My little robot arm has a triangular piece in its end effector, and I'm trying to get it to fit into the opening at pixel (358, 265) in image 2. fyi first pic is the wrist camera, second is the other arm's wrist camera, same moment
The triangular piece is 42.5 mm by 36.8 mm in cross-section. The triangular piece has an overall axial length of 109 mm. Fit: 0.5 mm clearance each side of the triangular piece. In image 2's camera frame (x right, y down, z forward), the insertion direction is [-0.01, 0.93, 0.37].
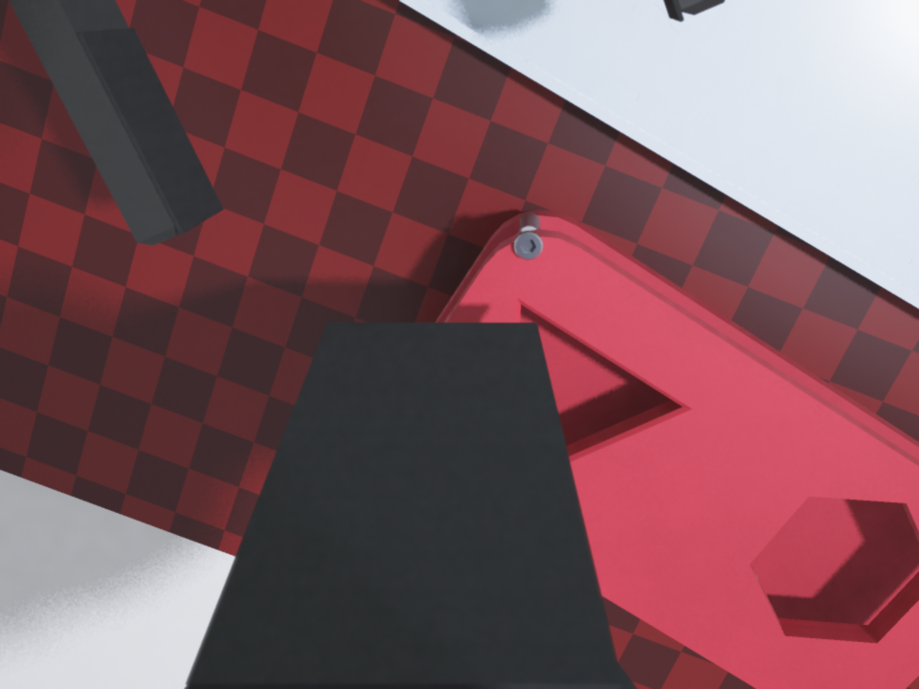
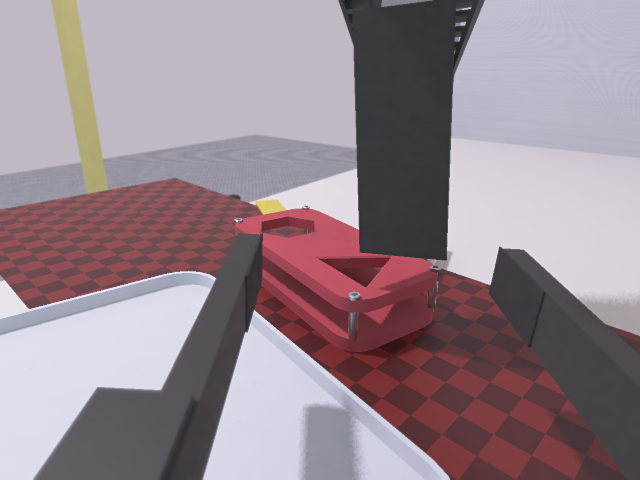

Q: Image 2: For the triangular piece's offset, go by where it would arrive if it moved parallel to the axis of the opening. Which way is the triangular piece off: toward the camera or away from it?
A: Toward the camera, 19.4 mm.
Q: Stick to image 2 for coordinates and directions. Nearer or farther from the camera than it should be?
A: nearer
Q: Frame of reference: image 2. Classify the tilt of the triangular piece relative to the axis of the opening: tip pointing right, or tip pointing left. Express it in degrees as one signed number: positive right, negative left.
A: 4
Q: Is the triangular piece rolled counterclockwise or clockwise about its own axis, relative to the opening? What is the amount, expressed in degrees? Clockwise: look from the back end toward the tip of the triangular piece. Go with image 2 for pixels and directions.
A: counterclockwise, 32°
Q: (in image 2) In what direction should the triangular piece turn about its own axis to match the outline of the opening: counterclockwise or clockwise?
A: clockwise
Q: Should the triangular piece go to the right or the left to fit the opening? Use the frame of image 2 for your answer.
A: It should go to the left.
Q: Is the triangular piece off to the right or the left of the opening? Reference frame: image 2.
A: It's off to the right.
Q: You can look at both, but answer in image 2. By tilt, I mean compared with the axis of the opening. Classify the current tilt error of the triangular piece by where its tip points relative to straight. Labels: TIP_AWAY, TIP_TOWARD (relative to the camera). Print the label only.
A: TIP_TOWARD
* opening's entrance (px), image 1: [570, 401]
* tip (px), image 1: [432, 378]
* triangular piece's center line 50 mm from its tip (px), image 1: [424, 497]
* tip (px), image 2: [407, 248]
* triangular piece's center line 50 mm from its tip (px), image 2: [407, 148]
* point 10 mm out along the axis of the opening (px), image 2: [358, 249]
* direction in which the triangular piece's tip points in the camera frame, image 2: [0.06, 0.95, 0.32]
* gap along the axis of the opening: 20.8 mm
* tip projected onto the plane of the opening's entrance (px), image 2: [403, 284]
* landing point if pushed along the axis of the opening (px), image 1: [442, 346]
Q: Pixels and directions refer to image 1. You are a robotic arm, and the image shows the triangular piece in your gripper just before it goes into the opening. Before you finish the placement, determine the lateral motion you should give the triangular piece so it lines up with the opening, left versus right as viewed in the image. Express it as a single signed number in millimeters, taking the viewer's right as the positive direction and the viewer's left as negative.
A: +30.4 mm
